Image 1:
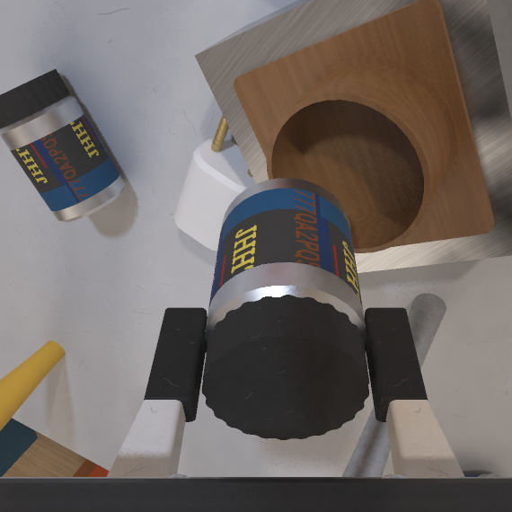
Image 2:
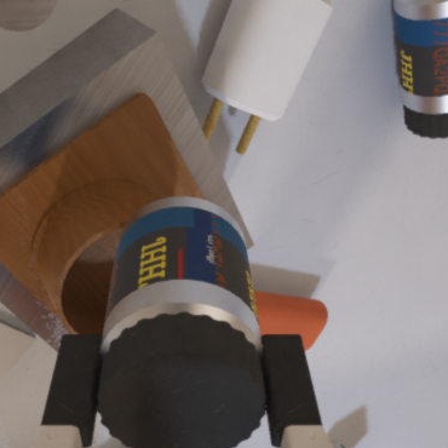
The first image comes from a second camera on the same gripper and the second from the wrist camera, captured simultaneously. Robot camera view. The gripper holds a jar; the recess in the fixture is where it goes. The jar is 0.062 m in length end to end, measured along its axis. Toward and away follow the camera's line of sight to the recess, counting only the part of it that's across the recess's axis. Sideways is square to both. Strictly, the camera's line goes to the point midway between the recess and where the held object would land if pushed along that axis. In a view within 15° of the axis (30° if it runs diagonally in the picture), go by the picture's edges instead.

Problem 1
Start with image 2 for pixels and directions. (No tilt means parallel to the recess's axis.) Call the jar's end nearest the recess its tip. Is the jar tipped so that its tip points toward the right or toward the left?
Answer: Its tip points toward the right.
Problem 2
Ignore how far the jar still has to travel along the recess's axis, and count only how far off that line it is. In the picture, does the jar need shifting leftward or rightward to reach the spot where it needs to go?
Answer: It needs shifting leftward.
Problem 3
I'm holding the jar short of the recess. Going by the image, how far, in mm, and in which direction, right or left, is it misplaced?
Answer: 20 mm, right
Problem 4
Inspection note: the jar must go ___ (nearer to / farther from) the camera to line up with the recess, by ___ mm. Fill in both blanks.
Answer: Farther from, 8 mm
